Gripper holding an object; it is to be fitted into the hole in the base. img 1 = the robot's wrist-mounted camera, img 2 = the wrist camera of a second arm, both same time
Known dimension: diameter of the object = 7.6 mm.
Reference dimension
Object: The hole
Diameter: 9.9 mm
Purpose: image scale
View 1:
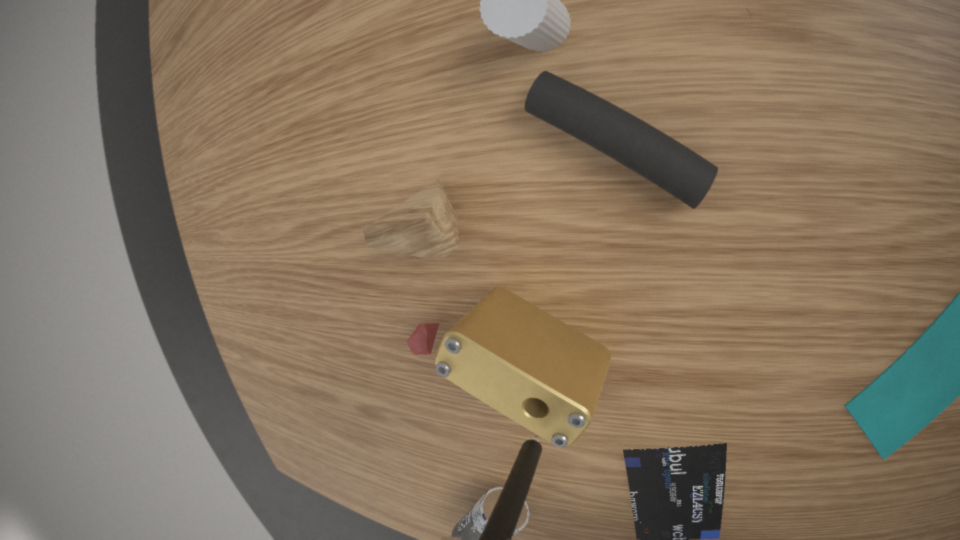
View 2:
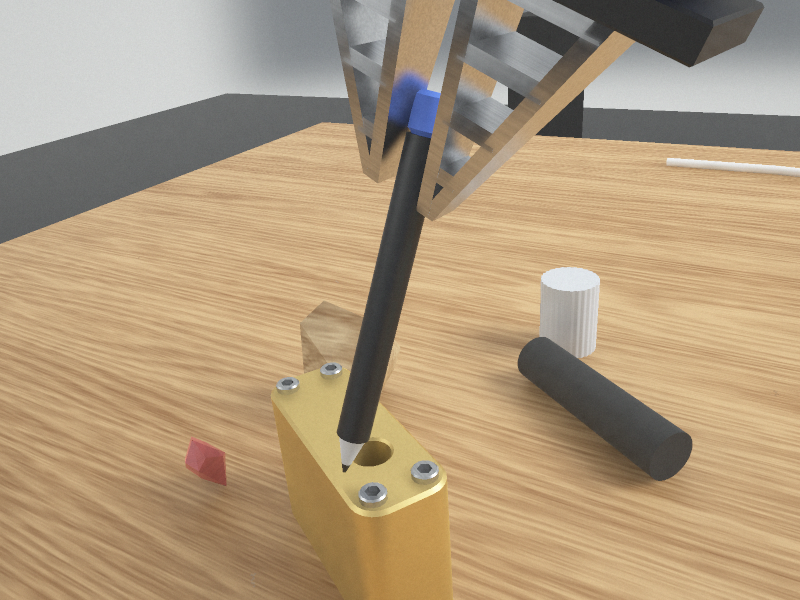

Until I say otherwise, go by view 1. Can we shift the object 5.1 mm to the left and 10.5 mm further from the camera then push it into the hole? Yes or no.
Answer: No. That move goes the wrong way. Swing the object's rear end 3 degrees to the left and 19 degrees further from the camera, pivoting on its leading end. Move the object 5.1 mm to the left and 10.5 mm nearer to the camera. Then guide it straight in.
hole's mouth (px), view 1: [535, 409]
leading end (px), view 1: [536, 436]
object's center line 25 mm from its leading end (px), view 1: [523, 470]
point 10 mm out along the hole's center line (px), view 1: [526, 426]
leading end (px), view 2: [344, 471]
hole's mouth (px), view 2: [371, 451]
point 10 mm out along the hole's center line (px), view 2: [367, 418]
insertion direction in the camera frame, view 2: [0.07, 0.89, 0.45]
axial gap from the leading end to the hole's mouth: 2.8 mm
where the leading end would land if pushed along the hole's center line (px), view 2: [345, 481]
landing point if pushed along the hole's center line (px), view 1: [538, 431]
